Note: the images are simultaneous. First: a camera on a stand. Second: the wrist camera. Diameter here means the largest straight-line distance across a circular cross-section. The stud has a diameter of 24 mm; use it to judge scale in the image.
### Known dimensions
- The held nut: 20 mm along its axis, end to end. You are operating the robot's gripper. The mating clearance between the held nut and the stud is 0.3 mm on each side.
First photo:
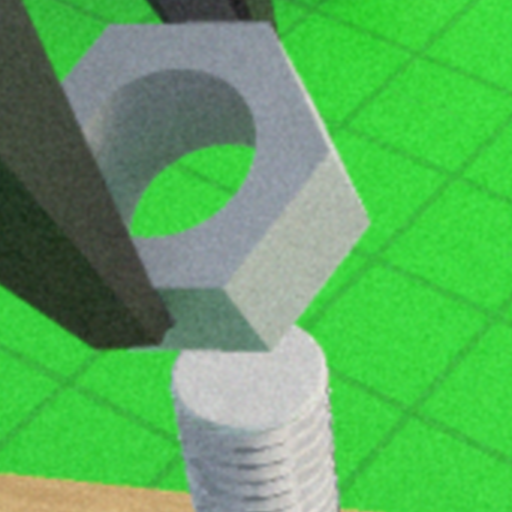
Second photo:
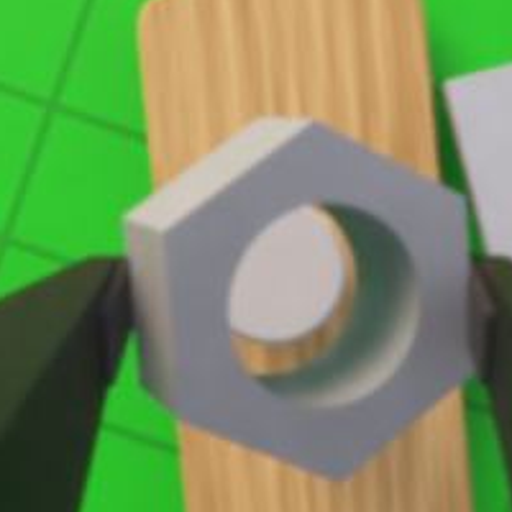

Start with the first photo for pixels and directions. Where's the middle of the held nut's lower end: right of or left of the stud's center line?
left
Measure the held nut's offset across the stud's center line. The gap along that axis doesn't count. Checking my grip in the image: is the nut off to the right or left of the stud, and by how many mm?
Left, 1.7 mm
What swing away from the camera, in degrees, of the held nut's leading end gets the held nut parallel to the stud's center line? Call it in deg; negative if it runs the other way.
-16.3
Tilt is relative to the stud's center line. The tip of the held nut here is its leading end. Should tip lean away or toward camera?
toward
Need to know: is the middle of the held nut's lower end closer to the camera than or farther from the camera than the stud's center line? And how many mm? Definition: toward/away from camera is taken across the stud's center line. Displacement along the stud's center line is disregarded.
farther, 0.4 mm
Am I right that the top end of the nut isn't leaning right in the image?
Yes
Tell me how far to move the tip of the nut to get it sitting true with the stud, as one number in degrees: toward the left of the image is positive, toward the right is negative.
14.5°
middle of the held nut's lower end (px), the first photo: [215, 223]
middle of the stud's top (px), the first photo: [248, 370]
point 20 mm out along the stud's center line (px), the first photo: [235, 276]
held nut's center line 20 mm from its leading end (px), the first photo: [165, 152]
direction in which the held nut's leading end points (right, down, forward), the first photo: [0.17, 0.40, 0.90]
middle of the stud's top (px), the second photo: [272, 271]
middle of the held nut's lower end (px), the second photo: [270, 284]
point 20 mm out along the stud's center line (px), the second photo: [269, 271]
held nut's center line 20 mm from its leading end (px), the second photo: [326, 305]
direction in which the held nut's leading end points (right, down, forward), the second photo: [-0.36, -0.12, 0.92]
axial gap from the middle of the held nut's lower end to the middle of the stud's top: 30.4 mm
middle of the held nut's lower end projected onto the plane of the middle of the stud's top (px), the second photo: [274, 281]
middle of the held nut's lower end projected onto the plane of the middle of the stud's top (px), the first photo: [236, 370]
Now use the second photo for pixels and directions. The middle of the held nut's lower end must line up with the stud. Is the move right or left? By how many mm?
left, 0.4 mm
